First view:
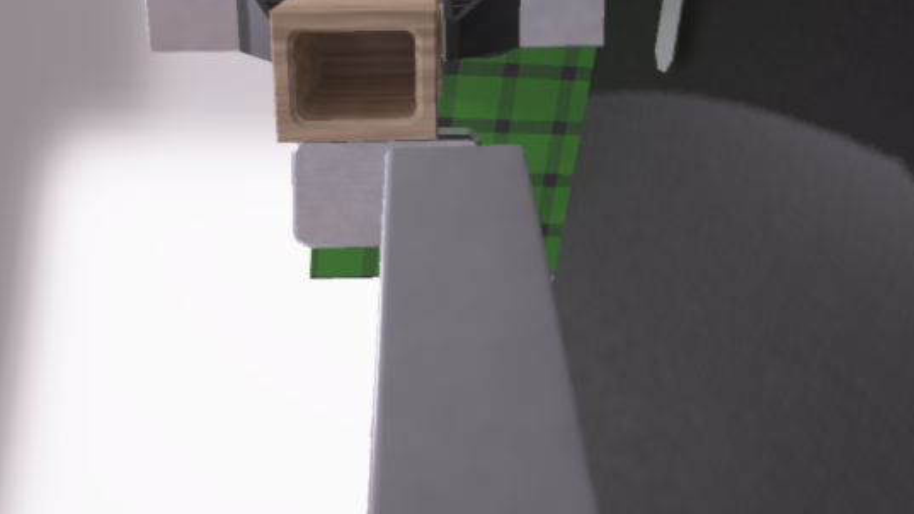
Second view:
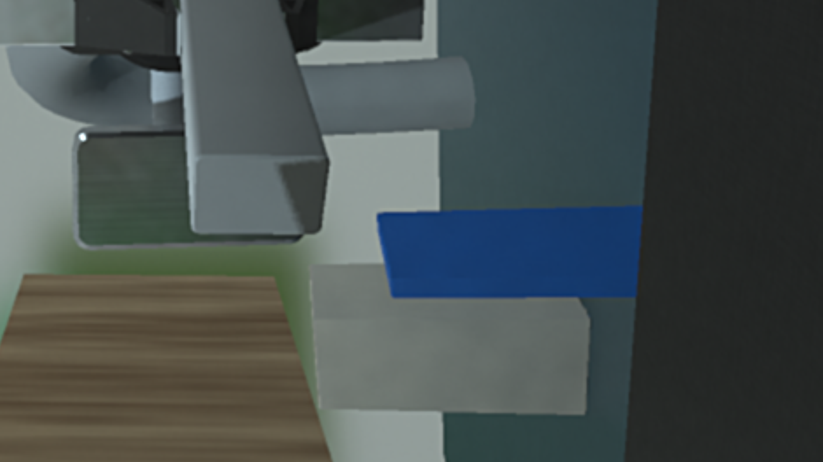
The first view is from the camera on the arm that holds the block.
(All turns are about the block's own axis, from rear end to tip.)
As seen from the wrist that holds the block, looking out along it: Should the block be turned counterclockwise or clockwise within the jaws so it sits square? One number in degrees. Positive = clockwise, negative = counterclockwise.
-1
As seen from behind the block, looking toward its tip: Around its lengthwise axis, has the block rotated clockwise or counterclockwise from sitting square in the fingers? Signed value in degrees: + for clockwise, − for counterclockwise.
1
